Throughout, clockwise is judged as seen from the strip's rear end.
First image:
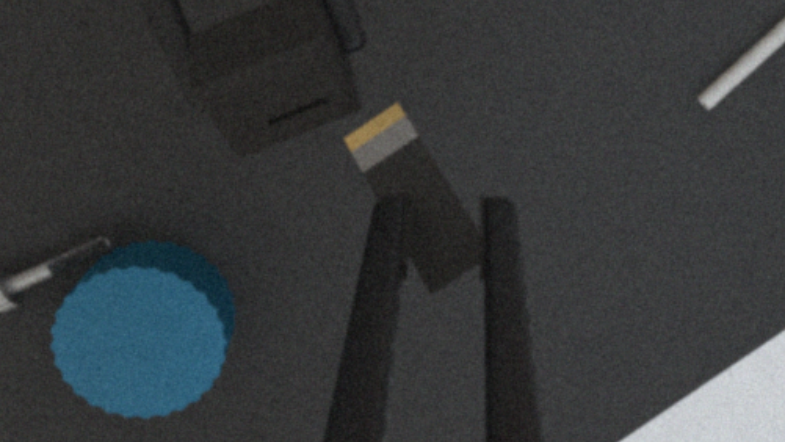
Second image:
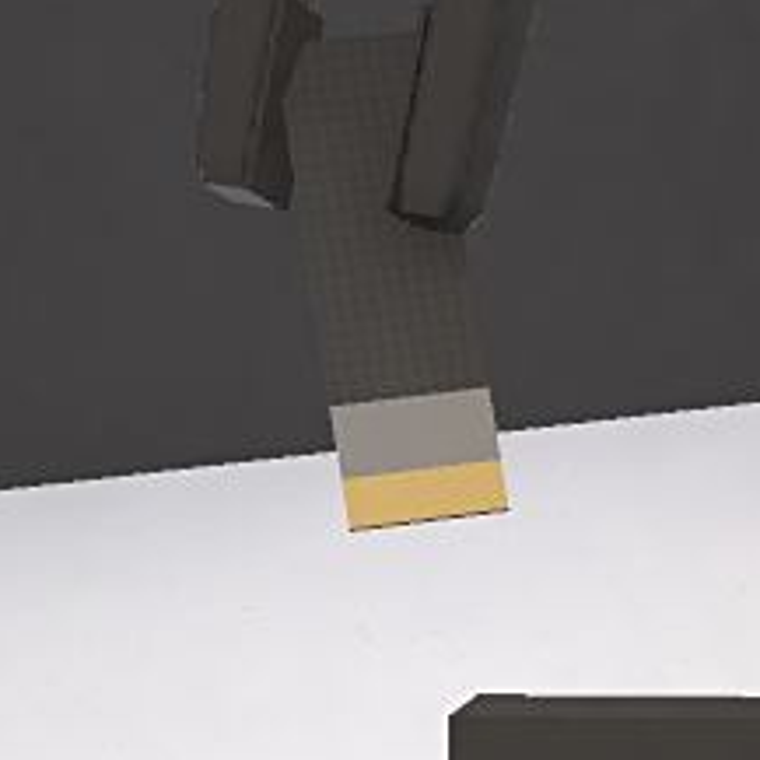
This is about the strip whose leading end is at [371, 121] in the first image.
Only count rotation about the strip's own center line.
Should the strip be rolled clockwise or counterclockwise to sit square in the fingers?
clockwise
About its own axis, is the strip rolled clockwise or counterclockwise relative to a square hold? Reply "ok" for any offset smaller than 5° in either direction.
counterclockwise
